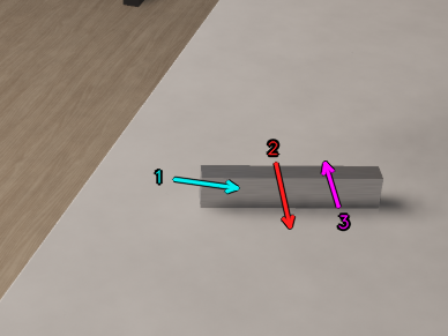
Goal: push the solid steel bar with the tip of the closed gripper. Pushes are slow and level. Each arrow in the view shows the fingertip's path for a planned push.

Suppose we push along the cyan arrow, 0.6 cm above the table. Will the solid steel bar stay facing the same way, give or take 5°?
Yes
